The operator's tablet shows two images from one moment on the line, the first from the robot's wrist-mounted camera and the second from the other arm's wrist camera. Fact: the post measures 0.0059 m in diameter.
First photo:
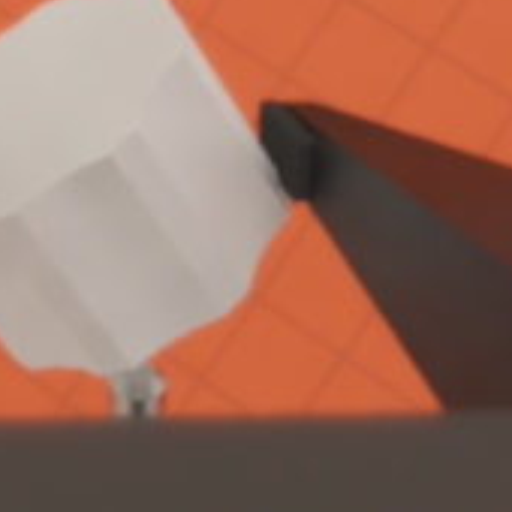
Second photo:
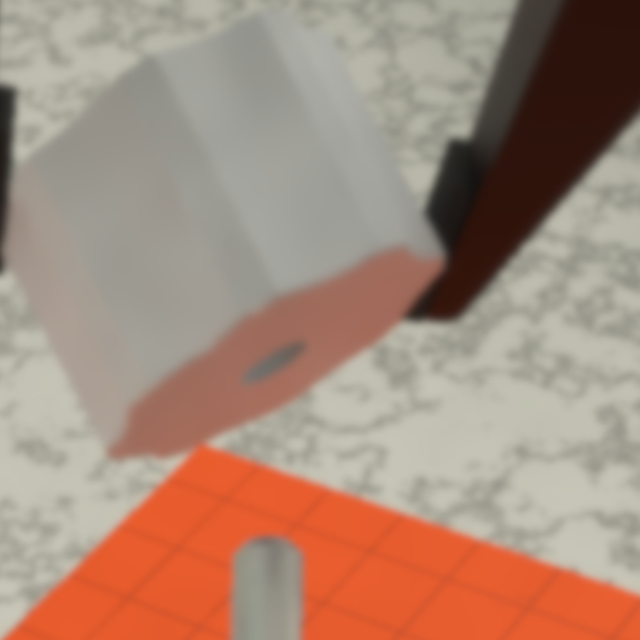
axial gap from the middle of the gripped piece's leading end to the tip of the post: 15 mm

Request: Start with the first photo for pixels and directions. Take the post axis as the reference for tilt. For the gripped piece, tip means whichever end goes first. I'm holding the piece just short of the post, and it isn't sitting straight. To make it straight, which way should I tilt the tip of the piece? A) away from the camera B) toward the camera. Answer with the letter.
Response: B

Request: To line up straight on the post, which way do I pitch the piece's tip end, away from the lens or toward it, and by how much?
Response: Toward the lens, 4°
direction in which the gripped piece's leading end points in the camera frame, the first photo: [0.55, 0.70, 0.45]
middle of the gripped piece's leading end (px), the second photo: (273, 363)
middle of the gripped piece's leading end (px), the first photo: (139, 251)
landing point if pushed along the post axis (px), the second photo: (268, 542)
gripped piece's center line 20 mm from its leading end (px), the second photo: (164, 151)
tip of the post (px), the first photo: (137, 371)
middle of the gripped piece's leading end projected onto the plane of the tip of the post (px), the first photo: (137, 371)
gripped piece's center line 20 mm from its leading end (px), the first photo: (32, 104)

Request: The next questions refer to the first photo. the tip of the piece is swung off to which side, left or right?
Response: right

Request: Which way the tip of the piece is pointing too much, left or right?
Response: It points too much to the right.
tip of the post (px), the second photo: (268, 542)

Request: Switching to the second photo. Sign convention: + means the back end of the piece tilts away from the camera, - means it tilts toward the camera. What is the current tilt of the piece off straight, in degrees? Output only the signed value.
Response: -6
